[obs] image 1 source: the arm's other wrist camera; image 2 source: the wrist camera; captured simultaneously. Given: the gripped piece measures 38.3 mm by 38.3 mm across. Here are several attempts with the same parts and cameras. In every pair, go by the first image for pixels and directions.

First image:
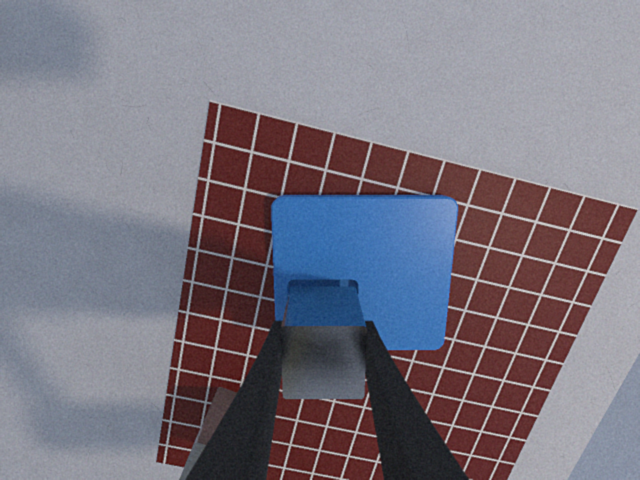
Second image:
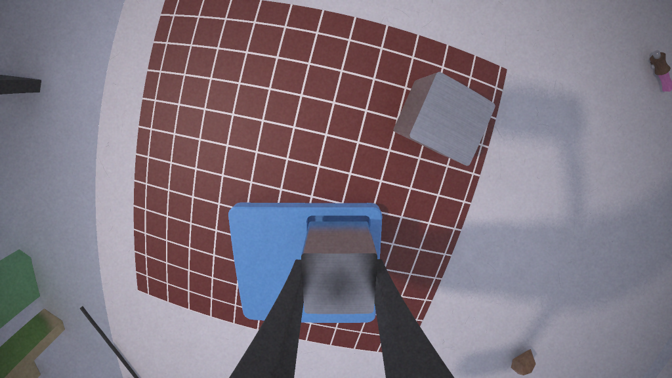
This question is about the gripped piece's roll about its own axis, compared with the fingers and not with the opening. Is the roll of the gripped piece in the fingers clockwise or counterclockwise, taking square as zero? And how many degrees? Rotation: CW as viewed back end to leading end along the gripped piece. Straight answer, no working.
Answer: 0 degrees
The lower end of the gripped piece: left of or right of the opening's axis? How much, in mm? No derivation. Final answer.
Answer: 0 mm
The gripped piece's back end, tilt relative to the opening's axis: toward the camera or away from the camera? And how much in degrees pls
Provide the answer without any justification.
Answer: 0 degrees
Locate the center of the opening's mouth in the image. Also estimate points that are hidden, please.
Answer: (322, 312)
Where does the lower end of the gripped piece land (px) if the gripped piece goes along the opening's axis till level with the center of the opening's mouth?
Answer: (322, 312)
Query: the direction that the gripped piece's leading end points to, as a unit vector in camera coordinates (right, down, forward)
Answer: [0.00, -0.25, 0.97]

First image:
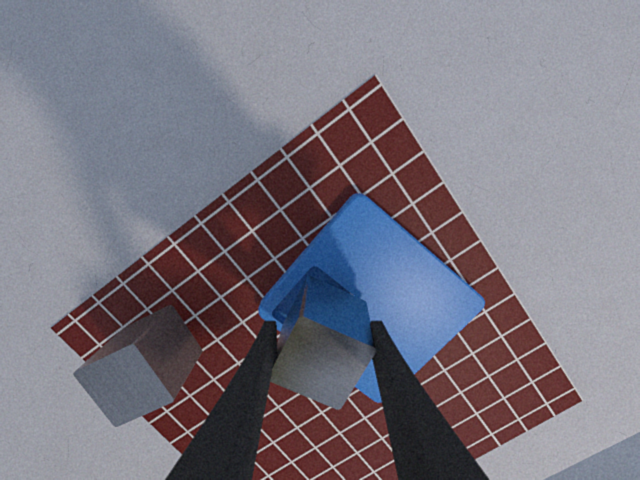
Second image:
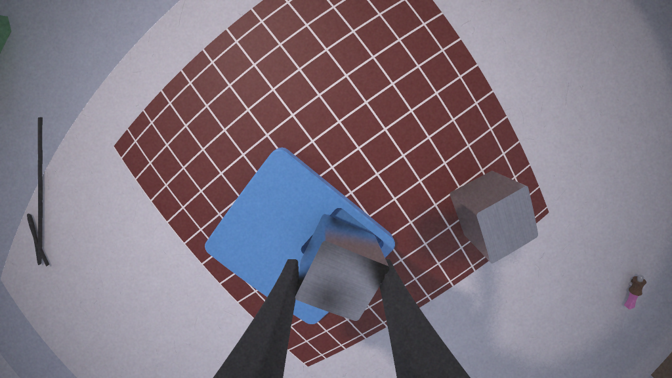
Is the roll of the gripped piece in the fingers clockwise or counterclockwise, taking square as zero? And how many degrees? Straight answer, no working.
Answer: clockwise, 25 degrees
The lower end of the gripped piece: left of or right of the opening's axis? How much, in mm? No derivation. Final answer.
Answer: right, 3 mm
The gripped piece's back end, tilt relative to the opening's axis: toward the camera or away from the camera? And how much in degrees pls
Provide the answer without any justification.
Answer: away, 2 degrees
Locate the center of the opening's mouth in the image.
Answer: (318, 310)
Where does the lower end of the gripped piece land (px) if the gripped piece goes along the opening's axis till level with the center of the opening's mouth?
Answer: (323, 311)
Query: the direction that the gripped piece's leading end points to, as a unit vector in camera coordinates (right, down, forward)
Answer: [0.04, -0.29, 0.96]

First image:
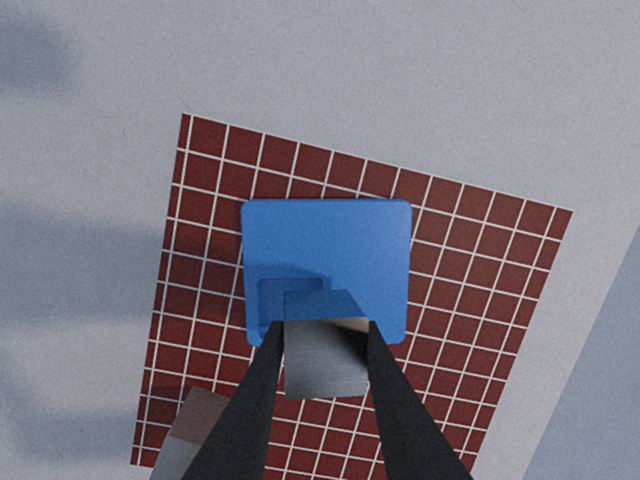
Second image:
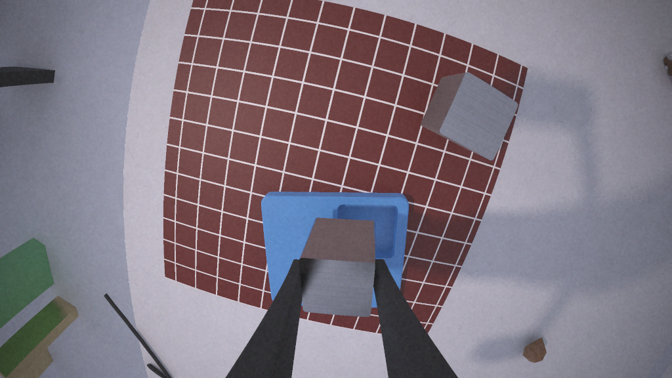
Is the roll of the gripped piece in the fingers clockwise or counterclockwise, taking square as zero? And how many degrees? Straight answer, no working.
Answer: 0 degrees
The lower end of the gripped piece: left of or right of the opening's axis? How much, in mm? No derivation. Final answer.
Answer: right, 16 mm
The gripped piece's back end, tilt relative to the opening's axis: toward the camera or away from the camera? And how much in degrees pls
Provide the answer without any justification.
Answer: toward, 5 degrees
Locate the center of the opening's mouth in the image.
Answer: (290, 309)
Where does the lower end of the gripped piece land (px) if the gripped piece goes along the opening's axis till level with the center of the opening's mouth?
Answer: (315, 308)
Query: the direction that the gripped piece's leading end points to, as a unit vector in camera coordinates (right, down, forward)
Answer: [-0.12, -0.14, 0.98]

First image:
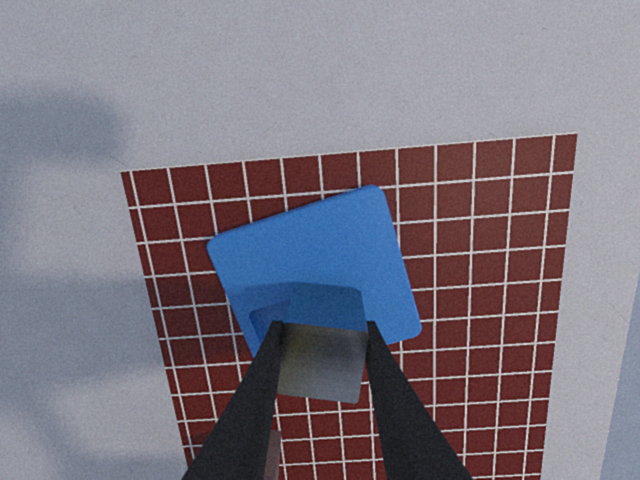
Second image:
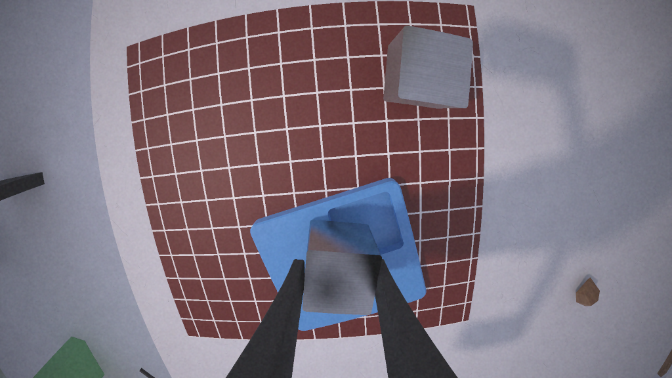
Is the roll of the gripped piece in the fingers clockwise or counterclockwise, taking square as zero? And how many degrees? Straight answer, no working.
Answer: clockwise, 6 degrees
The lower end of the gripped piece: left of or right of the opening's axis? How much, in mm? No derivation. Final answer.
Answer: right, 19 mm
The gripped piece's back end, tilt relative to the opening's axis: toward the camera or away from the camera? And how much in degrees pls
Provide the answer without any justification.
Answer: away, 1 degree
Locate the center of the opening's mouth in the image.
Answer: (292, 332)
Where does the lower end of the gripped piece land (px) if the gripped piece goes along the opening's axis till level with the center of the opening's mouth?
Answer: (324, 314)
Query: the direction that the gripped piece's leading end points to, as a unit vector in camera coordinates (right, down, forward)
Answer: [0.04, -0.26, 0.96]

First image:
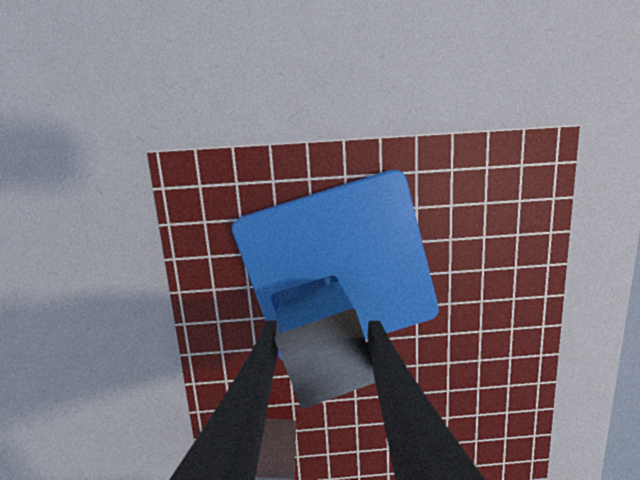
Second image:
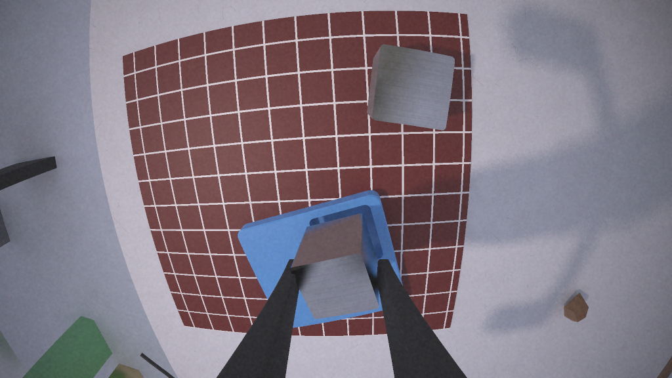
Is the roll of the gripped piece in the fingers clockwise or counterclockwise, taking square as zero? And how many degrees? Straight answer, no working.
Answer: counterclockwise, 18 degrees
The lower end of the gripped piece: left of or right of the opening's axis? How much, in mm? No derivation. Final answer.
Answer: right, 3 mm
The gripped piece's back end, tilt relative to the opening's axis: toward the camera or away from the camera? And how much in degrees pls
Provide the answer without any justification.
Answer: toward, 3 degrees
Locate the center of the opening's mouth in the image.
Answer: (313, 315)
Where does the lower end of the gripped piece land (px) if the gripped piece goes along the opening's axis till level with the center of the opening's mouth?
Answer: (317, 315)
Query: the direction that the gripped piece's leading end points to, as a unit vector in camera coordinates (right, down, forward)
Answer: [-0.10, -0.14, 0.98]

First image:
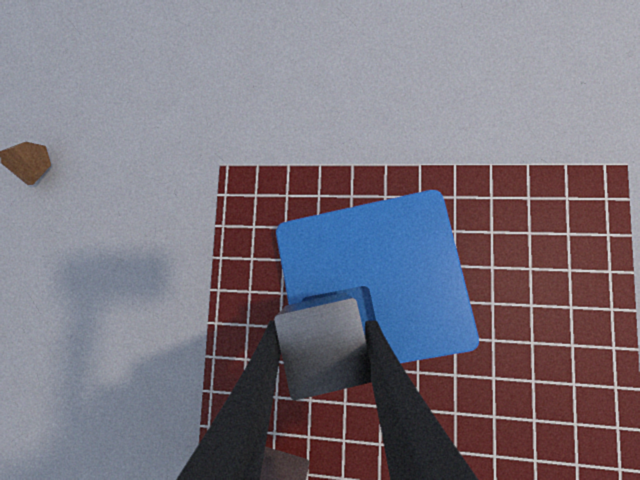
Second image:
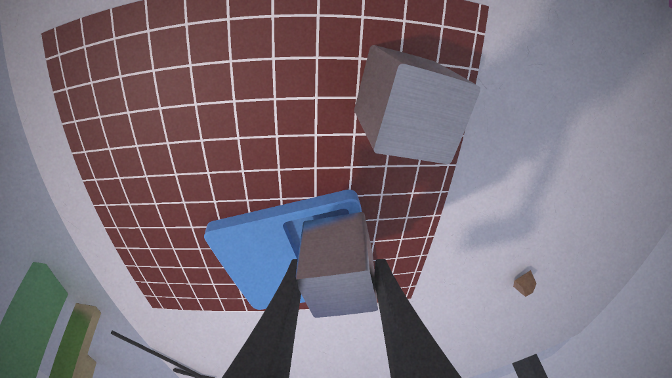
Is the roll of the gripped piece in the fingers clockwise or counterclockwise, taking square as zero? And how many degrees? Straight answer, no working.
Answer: counterclockwise, 12 degrees
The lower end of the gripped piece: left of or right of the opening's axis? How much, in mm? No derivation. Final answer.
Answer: left, 11 mm
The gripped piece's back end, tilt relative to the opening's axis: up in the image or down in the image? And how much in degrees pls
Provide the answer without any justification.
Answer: down, 1 degree
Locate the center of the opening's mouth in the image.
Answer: (341, 326)
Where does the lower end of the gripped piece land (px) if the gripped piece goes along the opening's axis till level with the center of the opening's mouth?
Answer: (322, 330)
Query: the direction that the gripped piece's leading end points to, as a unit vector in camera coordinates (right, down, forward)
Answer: [-0.01, 0.10, 1.00]
